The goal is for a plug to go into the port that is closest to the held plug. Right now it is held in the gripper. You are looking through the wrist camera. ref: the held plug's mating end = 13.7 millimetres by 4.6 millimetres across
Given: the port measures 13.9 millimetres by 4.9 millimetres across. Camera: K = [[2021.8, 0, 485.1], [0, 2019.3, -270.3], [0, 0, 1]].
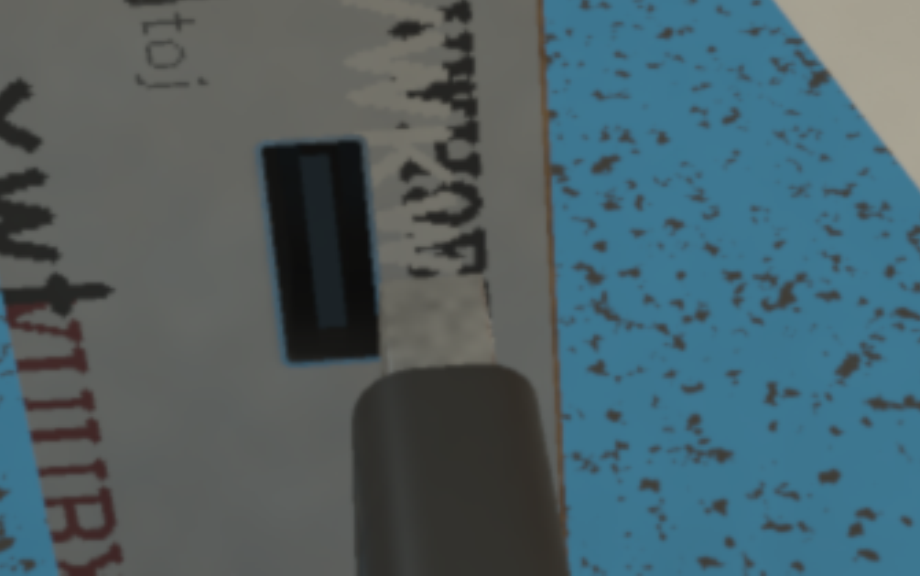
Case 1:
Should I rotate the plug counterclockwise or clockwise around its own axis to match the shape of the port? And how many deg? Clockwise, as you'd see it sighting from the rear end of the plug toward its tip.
3° counterclockwise
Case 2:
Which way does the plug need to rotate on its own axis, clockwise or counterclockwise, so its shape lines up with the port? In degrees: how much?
3° counterclockwise
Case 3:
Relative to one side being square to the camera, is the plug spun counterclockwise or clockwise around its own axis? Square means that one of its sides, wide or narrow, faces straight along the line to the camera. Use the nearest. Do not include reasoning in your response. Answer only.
clockwise
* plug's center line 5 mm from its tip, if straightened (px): [432, 473]
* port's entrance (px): [323, 254]
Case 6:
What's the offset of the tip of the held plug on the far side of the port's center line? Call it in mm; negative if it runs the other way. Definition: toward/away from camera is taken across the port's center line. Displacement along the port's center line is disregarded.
0.9
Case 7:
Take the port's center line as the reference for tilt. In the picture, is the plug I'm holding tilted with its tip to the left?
Yes
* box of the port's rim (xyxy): [260, 138, 382, 363]
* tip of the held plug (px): [430, 390]
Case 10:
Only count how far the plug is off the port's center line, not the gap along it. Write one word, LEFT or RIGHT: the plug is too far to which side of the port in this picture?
RIGHT
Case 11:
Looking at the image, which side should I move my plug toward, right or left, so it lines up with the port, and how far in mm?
Left, 5.2 mm
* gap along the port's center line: 8.2 mm
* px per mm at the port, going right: 20.3
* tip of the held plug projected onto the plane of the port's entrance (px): [427, 268]
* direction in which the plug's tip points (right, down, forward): [-0.12, -0.43, 0.90]
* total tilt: 4°
